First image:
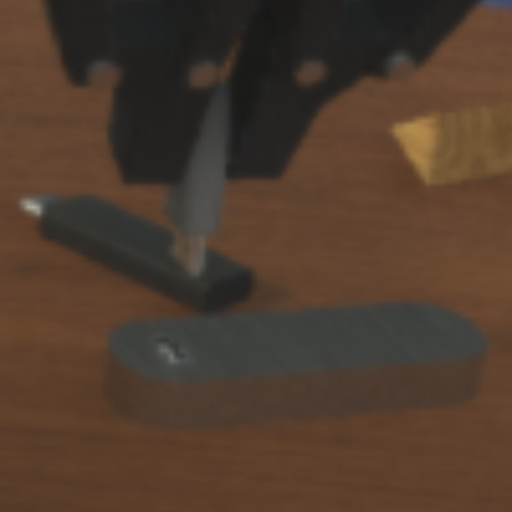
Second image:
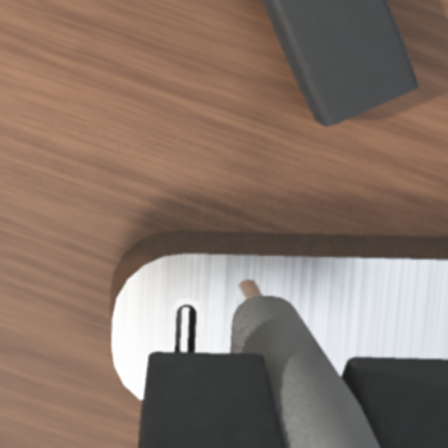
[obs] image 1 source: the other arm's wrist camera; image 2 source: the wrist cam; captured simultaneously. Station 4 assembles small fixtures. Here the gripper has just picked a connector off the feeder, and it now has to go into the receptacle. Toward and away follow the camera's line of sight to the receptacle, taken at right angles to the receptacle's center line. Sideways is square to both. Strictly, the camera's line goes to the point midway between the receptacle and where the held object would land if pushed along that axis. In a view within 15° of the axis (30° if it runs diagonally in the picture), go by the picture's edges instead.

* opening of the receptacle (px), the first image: [170, 349]
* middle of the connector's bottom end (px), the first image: [186, 263]
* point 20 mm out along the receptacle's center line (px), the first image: [183, 233]
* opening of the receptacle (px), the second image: [185, 335]
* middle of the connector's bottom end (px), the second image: [246, 313]
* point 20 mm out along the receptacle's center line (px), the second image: [215, 432]
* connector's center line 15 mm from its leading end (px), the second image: [284, 389]
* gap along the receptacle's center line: 11 mm
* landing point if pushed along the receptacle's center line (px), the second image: [226, 274]
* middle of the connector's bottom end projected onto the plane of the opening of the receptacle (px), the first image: [179, 324]
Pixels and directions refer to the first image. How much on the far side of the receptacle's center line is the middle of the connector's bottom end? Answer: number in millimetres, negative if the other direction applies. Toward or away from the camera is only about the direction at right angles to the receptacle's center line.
+10
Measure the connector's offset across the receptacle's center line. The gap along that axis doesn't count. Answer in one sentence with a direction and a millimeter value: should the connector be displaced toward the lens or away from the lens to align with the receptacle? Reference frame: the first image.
It should be displaced 10 mm toward the lens.
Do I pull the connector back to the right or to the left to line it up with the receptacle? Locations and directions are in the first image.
left
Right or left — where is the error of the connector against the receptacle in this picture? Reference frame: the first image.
Right
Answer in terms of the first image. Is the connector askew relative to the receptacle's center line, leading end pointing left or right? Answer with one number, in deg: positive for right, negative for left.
0
